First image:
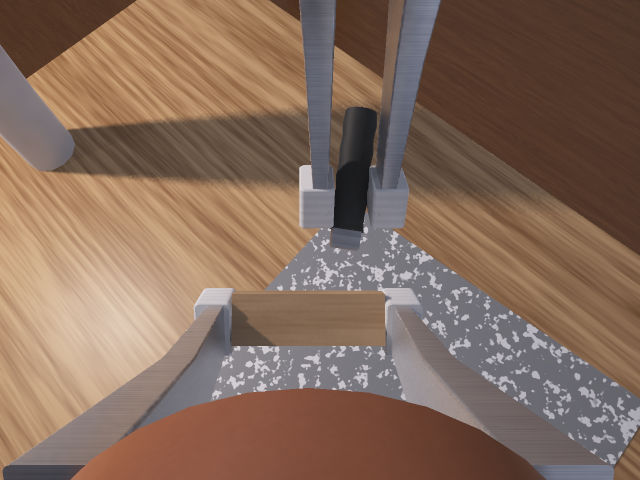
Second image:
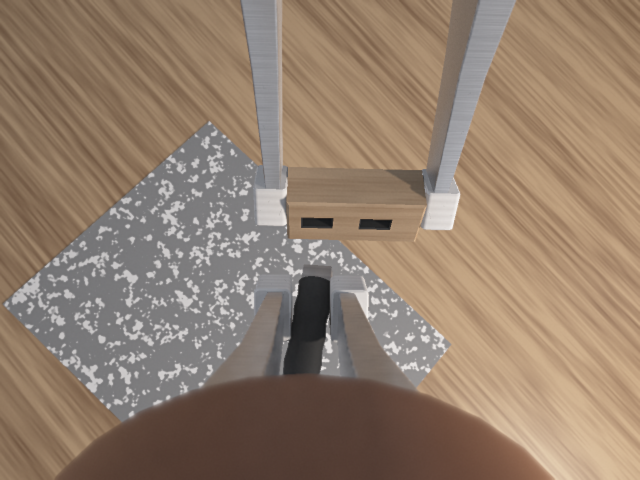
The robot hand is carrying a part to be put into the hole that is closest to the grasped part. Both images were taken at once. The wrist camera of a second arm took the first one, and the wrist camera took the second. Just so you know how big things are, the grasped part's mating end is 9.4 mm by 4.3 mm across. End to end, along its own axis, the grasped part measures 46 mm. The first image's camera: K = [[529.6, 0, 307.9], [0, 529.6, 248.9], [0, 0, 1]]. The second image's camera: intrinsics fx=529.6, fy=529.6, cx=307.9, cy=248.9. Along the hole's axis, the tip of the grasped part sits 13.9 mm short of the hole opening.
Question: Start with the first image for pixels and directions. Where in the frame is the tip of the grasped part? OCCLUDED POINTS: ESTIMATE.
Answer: (343, 248)

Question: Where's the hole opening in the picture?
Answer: (348, 290)

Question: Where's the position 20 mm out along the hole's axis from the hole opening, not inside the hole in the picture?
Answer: (347, 227)

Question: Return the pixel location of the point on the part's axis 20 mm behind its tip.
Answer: (351, 189)

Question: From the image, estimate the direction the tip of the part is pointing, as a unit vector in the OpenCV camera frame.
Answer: [-0.13, 0.99, -0.09]

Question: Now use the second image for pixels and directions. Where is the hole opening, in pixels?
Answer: (316, 223)

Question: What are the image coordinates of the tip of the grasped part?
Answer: (318, 268)

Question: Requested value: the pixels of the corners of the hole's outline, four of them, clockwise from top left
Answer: (302, 218), (332, 219), (331, 227), (302, 227)

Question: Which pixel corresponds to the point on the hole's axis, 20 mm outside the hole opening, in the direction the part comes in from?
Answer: (316, 273)

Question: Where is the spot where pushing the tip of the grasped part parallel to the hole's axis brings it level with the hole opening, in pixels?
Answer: (318, 234)

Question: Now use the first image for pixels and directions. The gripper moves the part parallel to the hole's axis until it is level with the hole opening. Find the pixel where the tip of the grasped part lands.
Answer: (344, 290)

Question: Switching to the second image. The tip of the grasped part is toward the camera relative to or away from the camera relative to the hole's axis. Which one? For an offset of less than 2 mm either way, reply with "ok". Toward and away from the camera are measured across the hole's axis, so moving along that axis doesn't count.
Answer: Away

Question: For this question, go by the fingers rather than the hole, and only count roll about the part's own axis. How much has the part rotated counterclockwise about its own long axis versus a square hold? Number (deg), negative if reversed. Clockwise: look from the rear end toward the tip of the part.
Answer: 6

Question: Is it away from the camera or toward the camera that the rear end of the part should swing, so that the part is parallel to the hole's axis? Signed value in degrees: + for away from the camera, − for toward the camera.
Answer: -1

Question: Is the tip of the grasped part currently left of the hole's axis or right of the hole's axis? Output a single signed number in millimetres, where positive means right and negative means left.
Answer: 0.6

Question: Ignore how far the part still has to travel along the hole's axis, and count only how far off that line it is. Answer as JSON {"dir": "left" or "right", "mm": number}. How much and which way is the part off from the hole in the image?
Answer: {"dir": "right", "mm": 0.6}

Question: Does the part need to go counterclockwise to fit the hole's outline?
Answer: No

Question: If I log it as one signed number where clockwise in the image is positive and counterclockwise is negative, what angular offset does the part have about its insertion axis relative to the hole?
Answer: -7°

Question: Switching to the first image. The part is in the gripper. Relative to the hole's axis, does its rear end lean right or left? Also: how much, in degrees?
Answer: 8° right

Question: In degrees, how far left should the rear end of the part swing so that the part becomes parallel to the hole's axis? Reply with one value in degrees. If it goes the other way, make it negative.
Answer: 8
